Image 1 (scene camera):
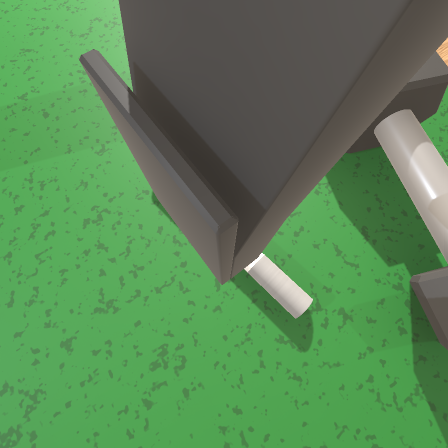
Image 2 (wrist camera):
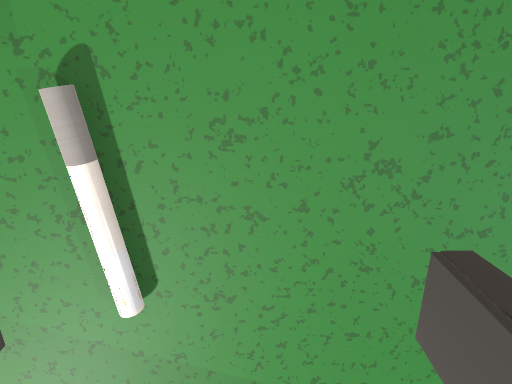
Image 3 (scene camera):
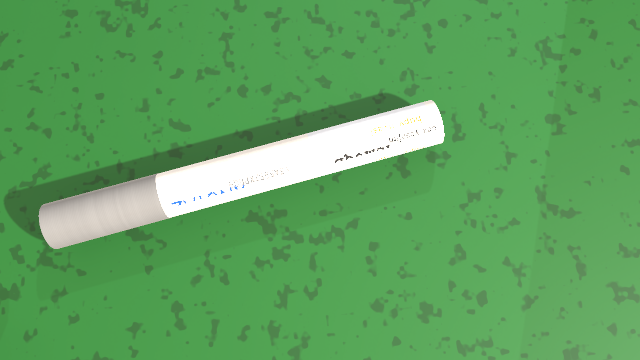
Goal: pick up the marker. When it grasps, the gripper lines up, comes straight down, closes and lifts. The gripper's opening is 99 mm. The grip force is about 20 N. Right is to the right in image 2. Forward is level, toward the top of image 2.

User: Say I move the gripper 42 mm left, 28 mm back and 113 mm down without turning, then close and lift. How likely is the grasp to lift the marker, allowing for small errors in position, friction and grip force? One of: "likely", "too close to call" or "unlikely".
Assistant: too close to call
